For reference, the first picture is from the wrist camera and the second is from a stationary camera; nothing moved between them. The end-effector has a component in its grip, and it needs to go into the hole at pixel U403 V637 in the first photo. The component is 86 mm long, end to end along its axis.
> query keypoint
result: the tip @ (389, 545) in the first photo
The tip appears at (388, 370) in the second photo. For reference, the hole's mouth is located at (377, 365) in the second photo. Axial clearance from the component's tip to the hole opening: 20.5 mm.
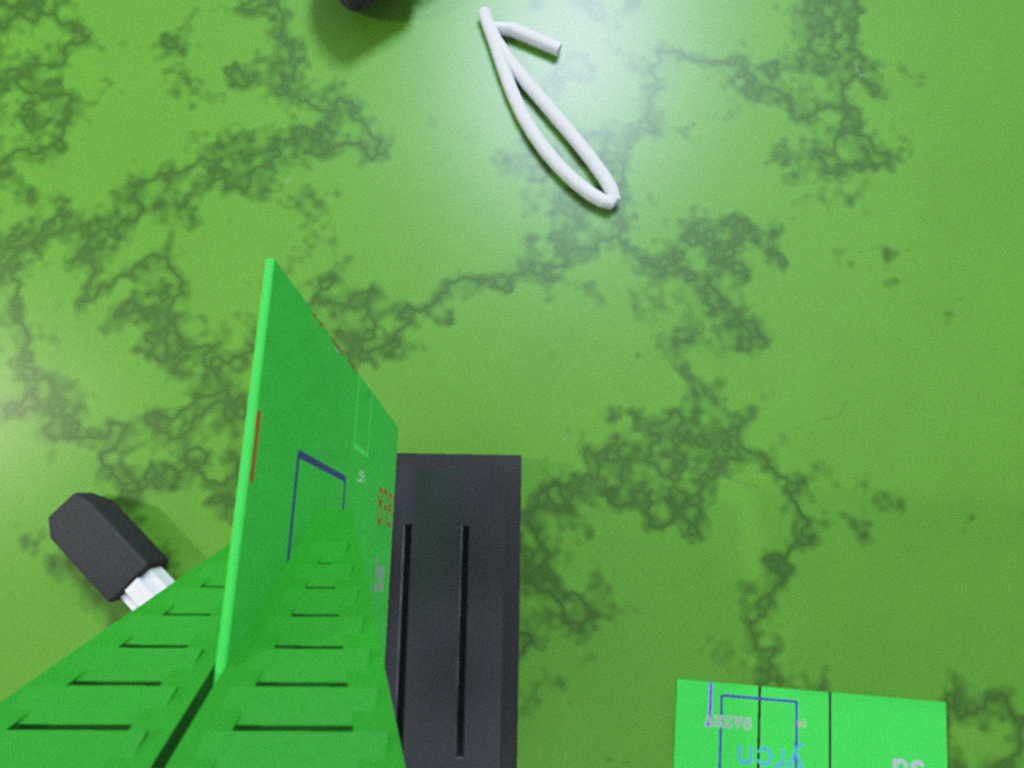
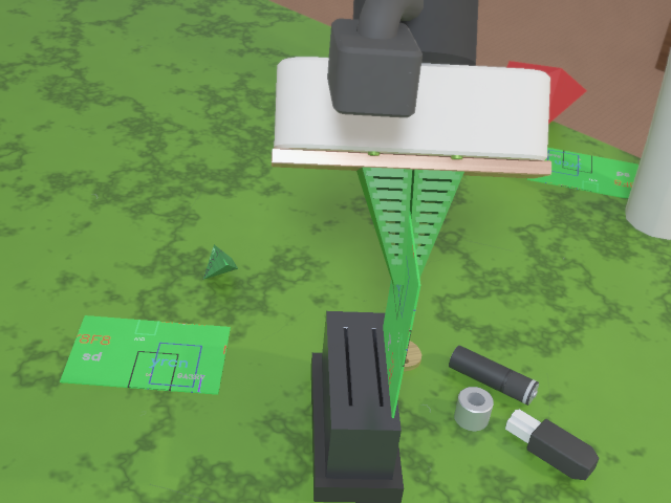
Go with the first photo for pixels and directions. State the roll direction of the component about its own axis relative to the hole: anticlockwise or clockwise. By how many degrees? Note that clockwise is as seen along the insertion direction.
0.5 deg anticlockwise
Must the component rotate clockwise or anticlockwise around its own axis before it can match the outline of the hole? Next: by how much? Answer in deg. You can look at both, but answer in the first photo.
0.5 deg clockwise
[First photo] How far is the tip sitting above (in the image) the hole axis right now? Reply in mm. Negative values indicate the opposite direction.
24.1
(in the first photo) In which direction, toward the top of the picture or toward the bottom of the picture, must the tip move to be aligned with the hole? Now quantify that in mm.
24.1 mm down
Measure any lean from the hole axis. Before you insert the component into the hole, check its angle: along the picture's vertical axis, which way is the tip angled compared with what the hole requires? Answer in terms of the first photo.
Down
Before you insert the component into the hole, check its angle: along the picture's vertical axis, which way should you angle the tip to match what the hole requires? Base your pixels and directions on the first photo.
Up
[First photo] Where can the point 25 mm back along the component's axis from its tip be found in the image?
(367, 542)
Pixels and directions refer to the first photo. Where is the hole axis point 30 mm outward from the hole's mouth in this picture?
(380, 672)
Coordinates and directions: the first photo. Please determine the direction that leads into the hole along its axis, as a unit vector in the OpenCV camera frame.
[-0.02, 0.16, 0.99]
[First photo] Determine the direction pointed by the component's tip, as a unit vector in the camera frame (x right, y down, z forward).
[-0.02, 0.27, 0.96]
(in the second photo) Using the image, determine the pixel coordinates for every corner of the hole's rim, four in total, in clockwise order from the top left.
(372, 329), (375, 329), (383, 404), (380, 404)
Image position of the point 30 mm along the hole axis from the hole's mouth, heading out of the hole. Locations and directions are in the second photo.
(384, 321)
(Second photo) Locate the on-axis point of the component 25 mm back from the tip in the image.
(394, 335)
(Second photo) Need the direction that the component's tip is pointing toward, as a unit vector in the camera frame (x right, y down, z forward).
[-0.08, 0.72, 0.69]
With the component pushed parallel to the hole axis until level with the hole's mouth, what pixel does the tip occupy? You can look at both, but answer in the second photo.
(383, 401)
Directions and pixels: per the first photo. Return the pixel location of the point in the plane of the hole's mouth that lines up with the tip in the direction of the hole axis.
(403, 538)
